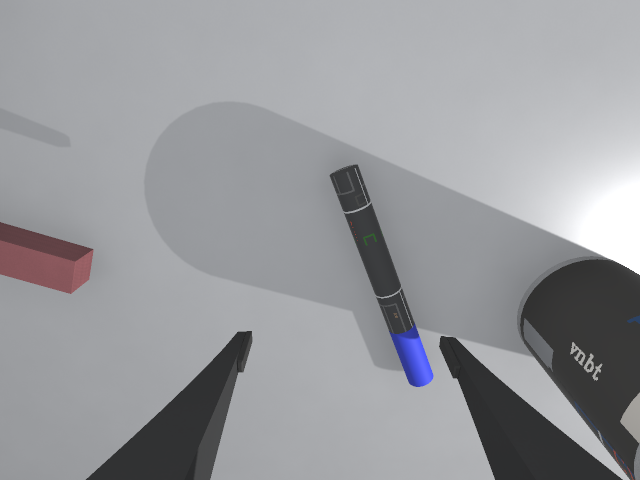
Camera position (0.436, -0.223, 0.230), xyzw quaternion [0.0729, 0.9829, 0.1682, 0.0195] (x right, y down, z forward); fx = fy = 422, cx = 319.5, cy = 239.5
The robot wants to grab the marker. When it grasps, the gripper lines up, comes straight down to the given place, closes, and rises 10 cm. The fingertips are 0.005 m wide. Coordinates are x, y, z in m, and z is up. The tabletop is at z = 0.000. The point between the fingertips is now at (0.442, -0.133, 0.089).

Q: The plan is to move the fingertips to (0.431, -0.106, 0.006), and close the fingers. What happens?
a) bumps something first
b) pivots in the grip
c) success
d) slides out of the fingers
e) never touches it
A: c

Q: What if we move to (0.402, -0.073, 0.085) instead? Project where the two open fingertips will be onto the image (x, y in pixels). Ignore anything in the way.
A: (370, 438) and (536, 443)
